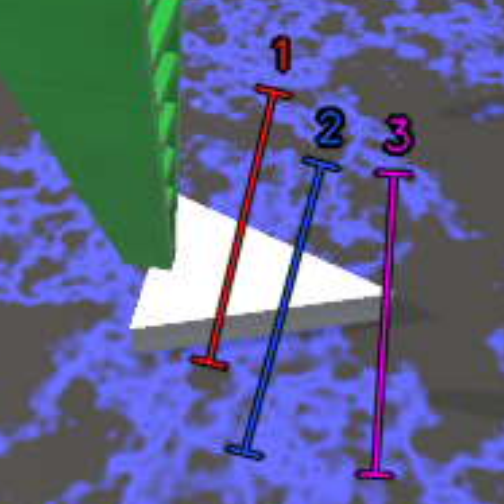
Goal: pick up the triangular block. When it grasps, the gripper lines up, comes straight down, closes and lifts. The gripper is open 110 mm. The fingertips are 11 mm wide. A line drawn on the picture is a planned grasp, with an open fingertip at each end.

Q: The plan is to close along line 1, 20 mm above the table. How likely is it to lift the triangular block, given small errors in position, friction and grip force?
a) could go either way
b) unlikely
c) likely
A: b
